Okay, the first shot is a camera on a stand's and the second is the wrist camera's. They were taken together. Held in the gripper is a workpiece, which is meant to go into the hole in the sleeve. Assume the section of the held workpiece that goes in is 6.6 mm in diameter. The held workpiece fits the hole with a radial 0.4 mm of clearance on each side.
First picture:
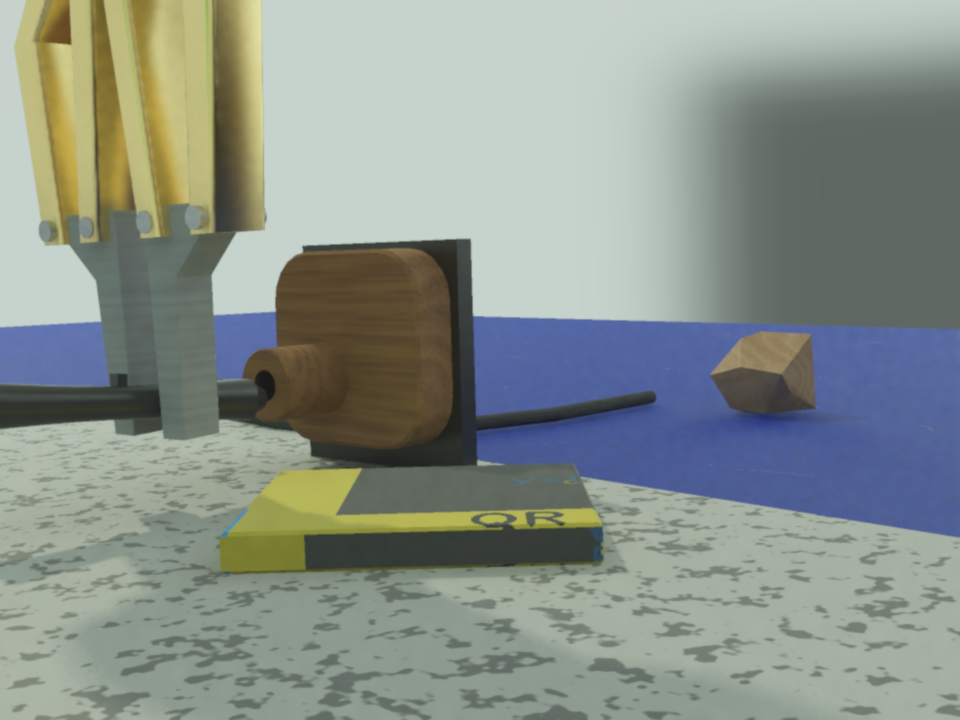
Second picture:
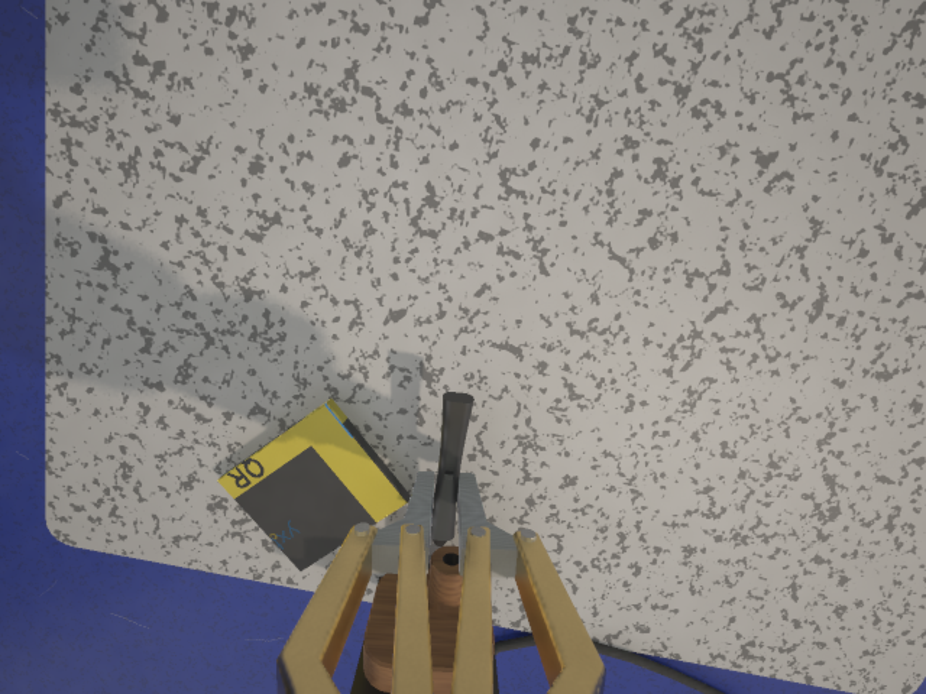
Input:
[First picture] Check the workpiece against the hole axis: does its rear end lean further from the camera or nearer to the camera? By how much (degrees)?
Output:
2° further
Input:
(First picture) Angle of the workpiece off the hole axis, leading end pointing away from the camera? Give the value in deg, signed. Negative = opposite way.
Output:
-2
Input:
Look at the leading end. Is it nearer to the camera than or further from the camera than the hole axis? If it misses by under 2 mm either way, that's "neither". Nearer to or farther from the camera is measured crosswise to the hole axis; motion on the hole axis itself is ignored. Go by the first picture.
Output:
nearer
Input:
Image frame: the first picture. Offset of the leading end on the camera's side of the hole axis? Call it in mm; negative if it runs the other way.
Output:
+5.0
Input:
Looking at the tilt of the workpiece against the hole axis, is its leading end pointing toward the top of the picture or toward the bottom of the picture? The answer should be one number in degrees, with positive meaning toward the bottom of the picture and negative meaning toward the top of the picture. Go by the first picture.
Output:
+5
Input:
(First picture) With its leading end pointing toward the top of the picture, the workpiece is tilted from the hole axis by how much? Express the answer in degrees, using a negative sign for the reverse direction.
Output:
-5
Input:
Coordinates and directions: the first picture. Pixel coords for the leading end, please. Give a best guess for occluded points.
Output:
(260, 399)
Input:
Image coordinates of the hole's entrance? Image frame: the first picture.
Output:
(264, 385)
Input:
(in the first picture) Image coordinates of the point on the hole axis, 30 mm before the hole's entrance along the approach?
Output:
(153, 399)
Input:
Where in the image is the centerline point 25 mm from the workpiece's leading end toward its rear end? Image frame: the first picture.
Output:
(162, 401)
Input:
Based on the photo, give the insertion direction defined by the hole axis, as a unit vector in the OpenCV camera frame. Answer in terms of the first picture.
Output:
[0.63, -0.08, 0.77]
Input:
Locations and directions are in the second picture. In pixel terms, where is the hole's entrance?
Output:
(451, 559)
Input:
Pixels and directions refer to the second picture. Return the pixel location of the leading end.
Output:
(439, 542)
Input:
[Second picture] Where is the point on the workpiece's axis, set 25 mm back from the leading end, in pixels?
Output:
(446, 490)
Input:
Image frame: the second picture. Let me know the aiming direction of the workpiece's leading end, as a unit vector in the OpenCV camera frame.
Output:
[-0.12, 0.95, 0.29]
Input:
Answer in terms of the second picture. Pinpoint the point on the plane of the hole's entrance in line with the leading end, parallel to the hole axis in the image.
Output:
(438, 554)
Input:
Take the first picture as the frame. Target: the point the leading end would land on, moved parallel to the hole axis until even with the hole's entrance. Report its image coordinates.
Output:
(281, 396)
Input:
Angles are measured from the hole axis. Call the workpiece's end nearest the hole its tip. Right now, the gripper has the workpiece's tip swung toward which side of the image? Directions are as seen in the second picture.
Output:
Left
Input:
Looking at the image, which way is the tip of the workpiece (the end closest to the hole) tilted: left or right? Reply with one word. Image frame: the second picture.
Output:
left
